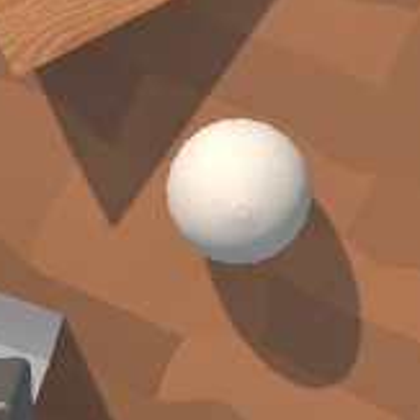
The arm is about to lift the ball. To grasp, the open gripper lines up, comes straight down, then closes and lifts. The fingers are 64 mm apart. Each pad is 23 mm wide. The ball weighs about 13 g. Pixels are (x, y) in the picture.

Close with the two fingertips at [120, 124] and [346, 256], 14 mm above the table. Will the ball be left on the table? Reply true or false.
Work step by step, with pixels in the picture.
Way in: clear.
The fingers overlap it by 21 mm from their tips.
Width at the pads: 34 mm
Once gripped, the pads press on it head-on.
Weight: about 13 g
Center of mass: [239, 191], 1 mm horizontally from the middle of where it's gripped
The pads can hold that.
Answer: false
